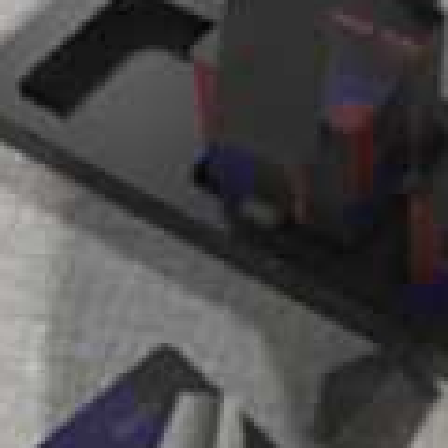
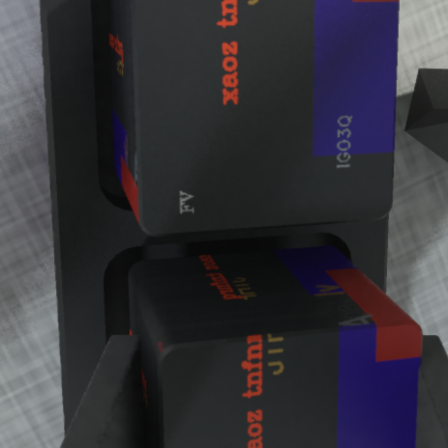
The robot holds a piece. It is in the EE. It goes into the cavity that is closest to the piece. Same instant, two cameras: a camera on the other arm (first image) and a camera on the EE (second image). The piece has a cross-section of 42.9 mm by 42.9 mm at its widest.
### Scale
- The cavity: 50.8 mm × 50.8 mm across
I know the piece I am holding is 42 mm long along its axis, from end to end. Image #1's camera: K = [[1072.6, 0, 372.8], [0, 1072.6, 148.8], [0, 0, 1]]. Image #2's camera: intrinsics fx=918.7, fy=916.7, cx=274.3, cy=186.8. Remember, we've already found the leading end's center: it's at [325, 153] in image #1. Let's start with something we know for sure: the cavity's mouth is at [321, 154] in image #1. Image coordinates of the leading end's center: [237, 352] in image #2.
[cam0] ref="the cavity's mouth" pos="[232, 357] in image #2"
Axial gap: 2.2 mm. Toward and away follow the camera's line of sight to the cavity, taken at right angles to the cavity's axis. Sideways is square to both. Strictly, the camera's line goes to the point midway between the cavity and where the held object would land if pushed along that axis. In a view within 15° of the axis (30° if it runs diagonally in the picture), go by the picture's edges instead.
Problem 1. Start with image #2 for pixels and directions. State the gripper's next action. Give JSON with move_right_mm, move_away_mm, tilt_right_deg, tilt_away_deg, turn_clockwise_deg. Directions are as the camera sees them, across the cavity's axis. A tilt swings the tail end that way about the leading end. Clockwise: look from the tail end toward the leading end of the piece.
{"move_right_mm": -1.4, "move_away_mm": 1.4, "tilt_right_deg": 0, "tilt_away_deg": 0, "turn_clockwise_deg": 0}
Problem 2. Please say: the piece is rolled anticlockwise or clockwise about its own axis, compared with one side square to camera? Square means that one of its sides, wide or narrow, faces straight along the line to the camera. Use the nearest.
clockwise
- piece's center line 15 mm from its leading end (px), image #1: [324, 113]
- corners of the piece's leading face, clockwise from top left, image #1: [302, 70], [438, 132], [352, 247], [208, 174]
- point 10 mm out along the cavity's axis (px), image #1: [319, 128]
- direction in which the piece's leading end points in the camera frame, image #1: [-0.01, 0.64, 0.77]
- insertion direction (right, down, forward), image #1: [-0.01, 0.64, 0.77]
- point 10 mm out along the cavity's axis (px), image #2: [243, 378]
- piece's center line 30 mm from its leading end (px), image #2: [276, 422]
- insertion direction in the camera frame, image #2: [-0.26, -0.23, 0.94]
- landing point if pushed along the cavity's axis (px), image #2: [235, 348]
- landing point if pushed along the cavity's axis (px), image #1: [326, 158]
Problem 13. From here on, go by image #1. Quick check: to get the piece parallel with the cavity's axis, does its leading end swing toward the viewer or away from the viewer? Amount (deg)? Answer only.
0 deg
